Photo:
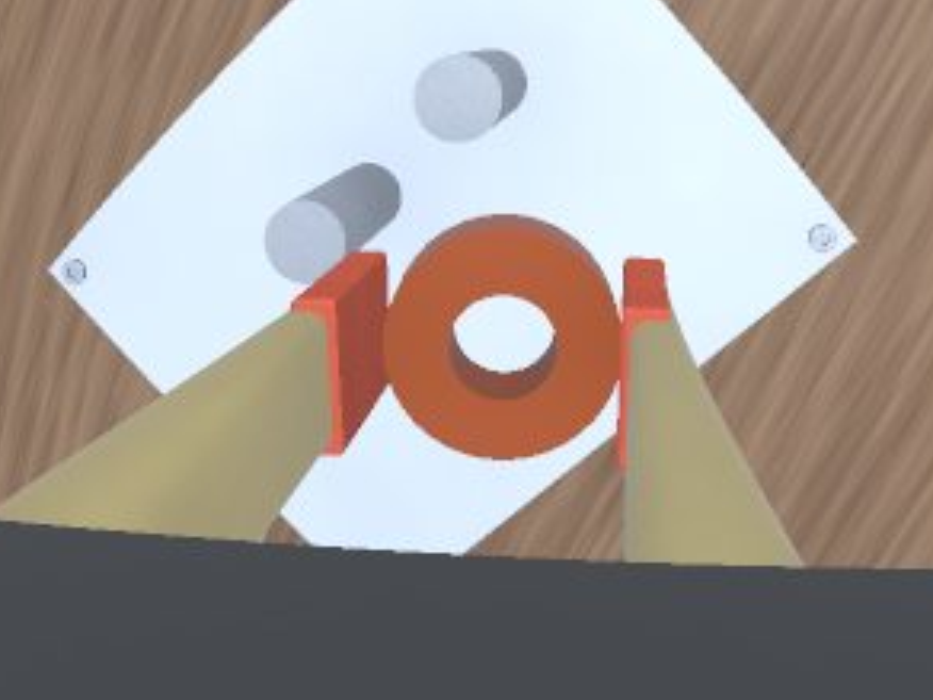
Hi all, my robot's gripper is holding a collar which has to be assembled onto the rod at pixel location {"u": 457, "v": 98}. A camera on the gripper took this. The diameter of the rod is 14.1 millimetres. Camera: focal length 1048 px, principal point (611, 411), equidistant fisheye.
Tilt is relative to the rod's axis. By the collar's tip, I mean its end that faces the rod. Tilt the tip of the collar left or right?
Right

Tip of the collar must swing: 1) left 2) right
2

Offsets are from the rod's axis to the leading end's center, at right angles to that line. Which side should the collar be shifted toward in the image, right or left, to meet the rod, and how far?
Left, 8.5 mm

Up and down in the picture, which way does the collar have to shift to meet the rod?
Up
